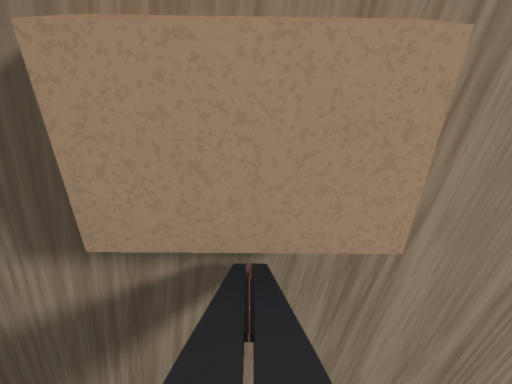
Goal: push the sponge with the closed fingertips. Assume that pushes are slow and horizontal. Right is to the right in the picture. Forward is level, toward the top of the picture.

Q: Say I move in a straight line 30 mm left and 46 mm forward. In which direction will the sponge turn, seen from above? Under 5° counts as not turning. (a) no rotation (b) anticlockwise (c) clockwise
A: c
